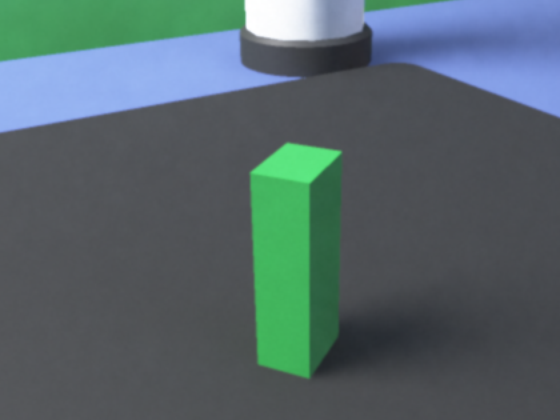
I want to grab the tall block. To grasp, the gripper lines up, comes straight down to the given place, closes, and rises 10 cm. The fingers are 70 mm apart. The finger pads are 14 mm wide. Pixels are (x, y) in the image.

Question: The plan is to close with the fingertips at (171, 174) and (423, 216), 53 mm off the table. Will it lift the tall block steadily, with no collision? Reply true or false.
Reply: true
